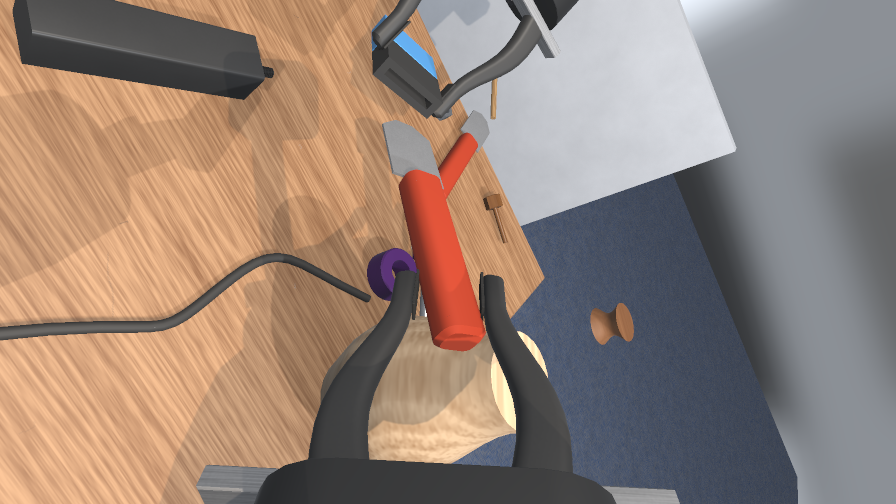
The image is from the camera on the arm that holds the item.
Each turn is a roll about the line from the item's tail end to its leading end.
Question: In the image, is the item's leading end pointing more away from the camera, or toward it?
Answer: away
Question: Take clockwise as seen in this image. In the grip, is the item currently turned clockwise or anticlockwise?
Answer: clockwise
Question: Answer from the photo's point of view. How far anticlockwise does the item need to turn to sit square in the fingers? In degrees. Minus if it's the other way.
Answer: 32
